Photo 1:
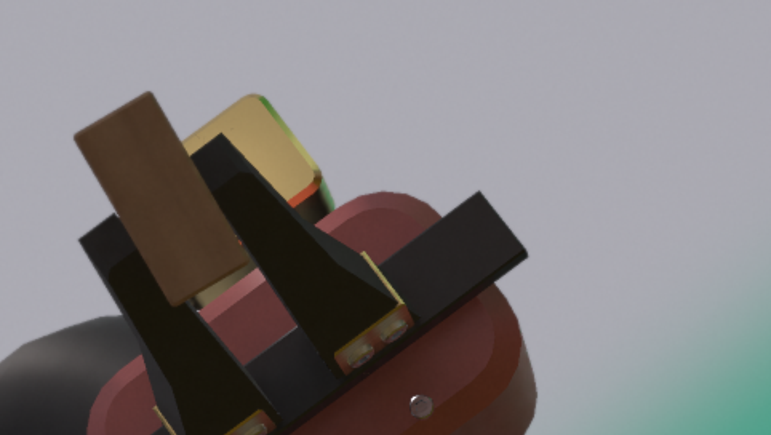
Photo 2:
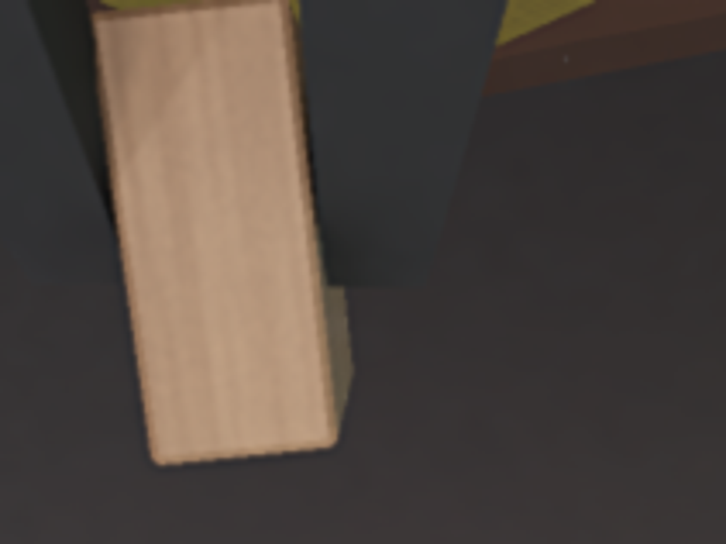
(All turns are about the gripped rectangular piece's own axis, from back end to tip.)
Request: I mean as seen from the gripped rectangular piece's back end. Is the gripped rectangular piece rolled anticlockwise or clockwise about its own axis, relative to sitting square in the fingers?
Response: Anticlockwise
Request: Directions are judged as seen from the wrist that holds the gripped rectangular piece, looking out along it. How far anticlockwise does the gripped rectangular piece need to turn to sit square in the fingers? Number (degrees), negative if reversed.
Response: -6
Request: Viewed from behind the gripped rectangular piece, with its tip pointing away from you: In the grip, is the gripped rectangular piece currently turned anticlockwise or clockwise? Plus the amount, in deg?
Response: Anticlockwise, 6°
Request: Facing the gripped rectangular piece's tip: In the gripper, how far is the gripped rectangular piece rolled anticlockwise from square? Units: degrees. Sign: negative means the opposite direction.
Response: -6
